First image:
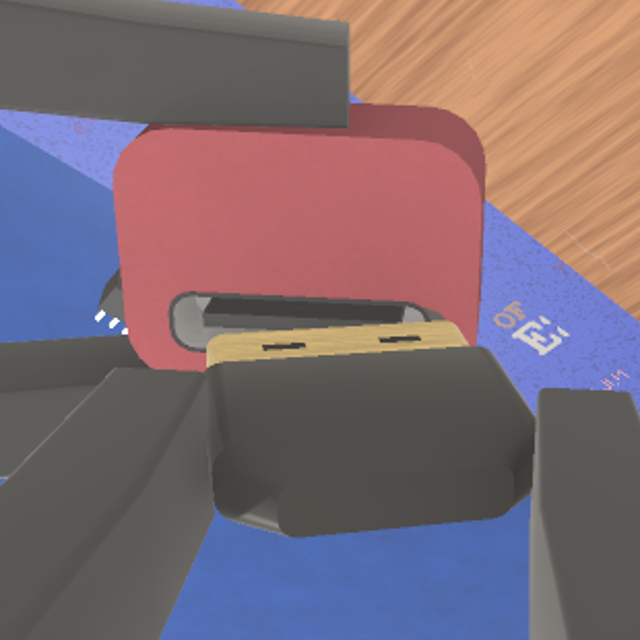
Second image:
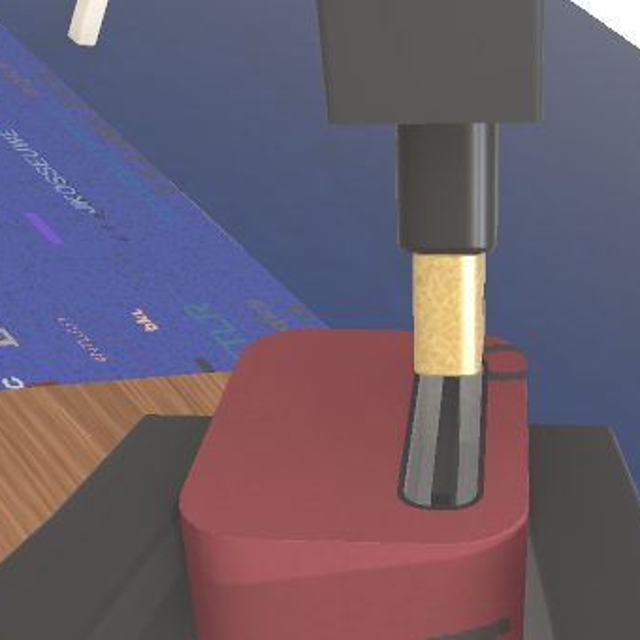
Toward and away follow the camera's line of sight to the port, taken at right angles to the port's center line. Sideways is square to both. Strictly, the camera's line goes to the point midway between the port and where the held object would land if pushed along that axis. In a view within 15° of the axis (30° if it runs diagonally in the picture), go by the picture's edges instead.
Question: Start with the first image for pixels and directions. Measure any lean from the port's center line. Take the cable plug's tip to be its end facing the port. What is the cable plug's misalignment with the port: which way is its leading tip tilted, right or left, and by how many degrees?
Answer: Left, 15 degrees
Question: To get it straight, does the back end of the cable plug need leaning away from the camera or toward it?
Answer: Away from the camera
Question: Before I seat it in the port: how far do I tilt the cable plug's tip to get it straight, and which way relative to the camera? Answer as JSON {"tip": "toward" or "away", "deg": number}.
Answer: {"tip": "toward", "deg": 7}
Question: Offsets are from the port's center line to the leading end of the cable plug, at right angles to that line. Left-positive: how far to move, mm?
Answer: 4.8 mm
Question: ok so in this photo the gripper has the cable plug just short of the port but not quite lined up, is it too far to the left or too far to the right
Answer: too far to the right
